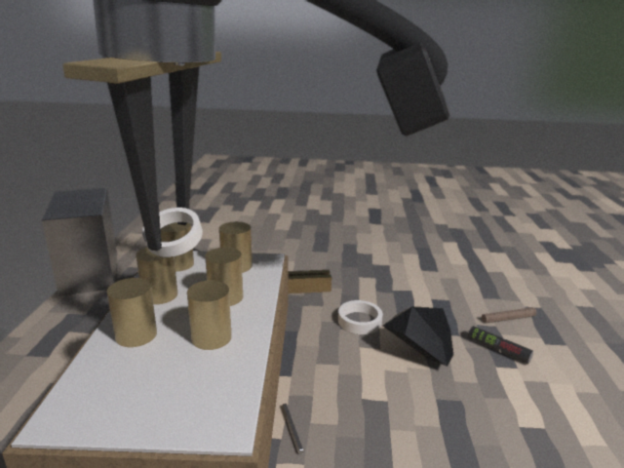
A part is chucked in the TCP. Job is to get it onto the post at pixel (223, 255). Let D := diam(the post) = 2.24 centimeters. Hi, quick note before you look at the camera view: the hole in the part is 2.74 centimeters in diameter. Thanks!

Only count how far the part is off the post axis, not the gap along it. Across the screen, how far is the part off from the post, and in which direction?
28.3 mm to the left

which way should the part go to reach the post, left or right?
right

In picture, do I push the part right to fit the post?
Yes

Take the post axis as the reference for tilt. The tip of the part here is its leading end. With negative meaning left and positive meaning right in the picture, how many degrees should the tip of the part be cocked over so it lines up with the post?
-9.6°

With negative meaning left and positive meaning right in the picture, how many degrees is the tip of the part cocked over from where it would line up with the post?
9.6°

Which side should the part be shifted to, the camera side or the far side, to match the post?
The camera side, 8.9 mm.

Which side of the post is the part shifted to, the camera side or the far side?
The far side, 8.9 mm.

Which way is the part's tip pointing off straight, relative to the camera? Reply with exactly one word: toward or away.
away

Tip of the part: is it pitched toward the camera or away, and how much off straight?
Away, 18.2°

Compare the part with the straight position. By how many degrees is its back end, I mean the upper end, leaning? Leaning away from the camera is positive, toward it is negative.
-18.2°
